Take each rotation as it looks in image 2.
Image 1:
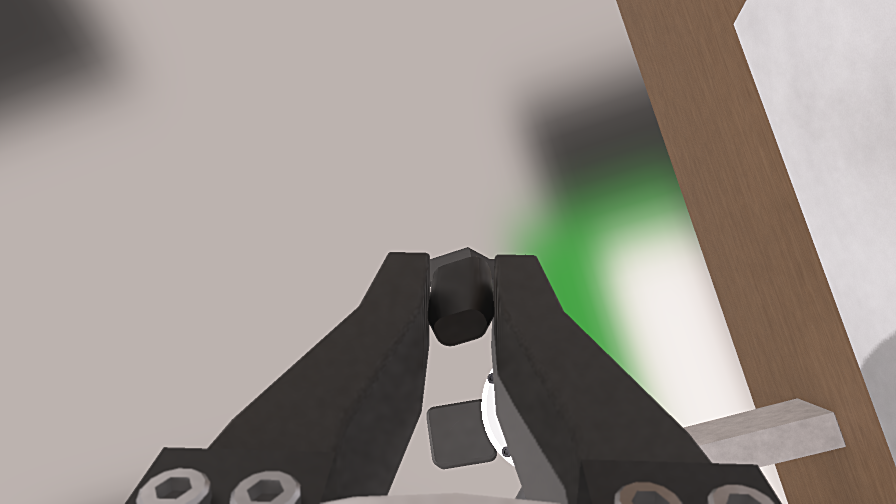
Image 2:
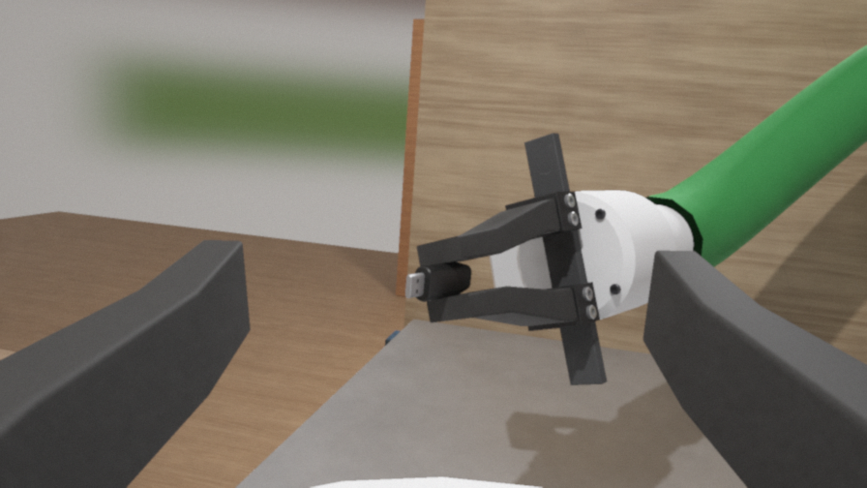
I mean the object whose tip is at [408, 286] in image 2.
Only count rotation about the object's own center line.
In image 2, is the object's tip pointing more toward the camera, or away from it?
toward
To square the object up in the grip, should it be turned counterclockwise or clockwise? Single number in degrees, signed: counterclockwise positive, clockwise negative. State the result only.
20
